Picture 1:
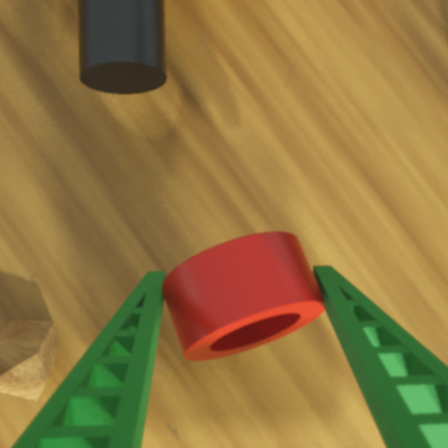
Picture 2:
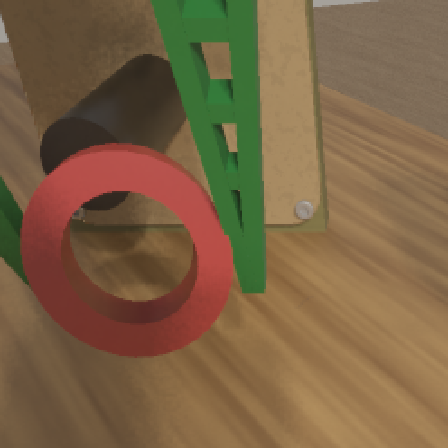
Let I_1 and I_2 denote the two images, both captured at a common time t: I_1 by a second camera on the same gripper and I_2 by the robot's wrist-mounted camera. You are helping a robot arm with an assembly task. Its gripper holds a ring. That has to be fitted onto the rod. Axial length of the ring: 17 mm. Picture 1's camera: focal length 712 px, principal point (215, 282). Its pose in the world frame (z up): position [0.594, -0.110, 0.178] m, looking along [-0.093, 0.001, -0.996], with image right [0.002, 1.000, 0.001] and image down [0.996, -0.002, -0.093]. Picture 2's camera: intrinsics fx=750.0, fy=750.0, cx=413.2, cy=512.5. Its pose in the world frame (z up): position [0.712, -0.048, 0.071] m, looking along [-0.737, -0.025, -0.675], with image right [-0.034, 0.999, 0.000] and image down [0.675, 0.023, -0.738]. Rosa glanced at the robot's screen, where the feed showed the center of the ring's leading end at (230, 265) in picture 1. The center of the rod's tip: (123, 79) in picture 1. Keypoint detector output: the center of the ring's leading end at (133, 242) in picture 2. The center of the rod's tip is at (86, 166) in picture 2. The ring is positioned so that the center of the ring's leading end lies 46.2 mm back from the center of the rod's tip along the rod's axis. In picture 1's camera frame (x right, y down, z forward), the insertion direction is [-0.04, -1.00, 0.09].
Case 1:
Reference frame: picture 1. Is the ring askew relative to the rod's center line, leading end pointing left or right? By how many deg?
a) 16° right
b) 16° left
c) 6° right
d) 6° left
b
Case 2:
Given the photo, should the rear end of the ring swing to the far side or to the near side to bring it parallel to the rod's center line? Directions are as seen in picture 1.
far side
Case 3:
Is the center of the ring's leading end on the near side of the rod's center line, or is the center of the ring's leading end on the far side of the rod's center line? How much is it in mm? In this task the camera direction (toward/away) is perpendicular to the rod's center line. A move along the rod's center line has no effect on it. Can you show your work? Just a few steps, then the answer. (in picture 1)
Picture 1: leading end at (230, 265), rod at (123, 79)
Picture 2: leading end at (133, 242), rod at (86, 166)
Let g be the gap along the axis, d the offset away from picture 1's camera, and s the offset to the right in picture 1
s ≈ 24.0 mm
In picture 1 it looks 41.7 mm out along the axis: 0.93 g + 0.36 d - 0.03 s = 41.7
In picture 2 it looks 13.9 mm across the axis (right is positive): 0.76 d + 0.64 s = 13.9
Solving: g = 46.4 mm, d = -1.9 mm
=> 1.9 mm to the near side
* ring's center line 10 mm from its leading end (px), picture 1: (244, 304)
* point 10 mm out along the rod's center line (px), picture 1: (124, 119)
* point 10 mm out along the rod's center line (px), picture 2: (72, 180)
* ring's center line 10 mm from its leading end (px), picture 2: (132, 252)
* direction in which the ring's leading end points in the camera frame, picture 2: [-0.29, -0.48, 0.83]
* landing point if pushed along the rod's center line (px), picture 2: (187, 162)
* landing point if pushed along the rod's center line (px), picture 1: (223, 74)
